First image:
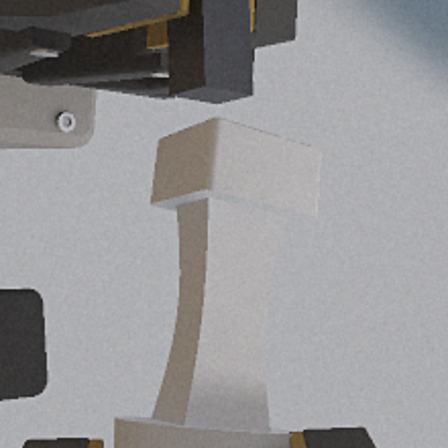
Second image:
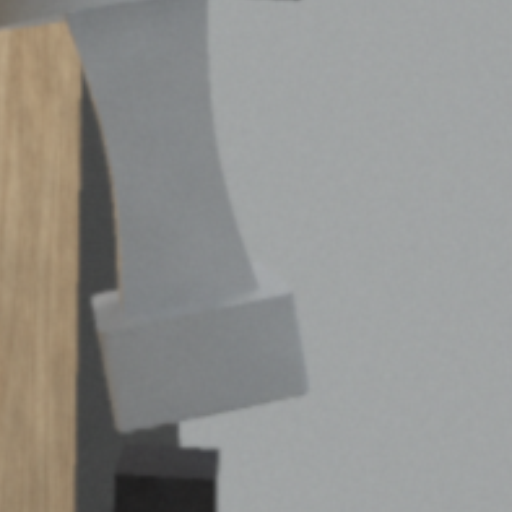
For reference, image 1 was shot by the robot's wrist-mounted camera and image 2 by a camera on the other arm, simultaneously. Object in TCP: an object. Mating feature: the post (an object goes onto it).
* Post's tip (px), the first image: (211, 95)
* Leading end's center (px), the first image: (238, 144)
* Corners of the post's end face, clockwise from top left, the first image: (169, 95), (205, 86), (253, 95), (217, 104)
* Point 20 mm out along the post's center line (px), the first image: (216, 237)
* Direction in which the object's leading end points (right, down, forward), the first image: [0.11, -0.96, 0.26]
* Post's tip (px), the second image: (168, 460)
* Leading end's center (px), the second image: (203, 388)
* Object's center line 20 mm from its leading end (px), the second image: (167, 191)
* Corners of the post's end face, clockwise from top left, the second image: (124, 443), (219, 448), (215, 479), (113, 473)
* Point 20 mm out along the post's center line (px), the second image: (171, 262)
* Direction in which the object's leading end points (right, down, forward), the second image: [0.18, 0.98, 0.12]
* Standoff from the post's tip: 6.9 mm
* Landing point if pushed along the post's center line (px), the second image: (202, 455)
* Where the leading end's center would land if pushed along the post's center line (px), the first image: (236, 96)

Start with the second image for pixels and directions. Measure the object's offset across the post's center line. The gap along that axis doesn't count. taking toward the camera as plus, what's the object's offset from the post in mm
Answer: -1.6 mm

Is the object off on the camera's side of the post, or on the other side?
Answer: the other side

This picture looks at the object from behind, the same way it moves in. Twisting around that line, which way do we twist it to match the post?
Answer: Clockwise.

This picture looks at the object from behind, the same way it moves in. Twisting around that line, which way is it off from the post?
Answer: Counterclockwise.

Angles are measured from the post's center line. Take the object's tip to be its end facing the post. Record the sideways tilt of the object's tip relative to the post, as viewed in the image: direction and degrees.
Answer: Right, 11°

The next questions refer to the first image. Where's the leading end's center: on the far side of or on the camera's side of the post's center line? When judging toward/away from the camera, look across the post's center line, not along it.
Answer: Far side

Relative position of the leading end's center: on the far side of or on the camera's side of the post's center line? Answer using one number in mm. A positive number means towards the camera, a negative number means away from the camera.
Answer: -1.1
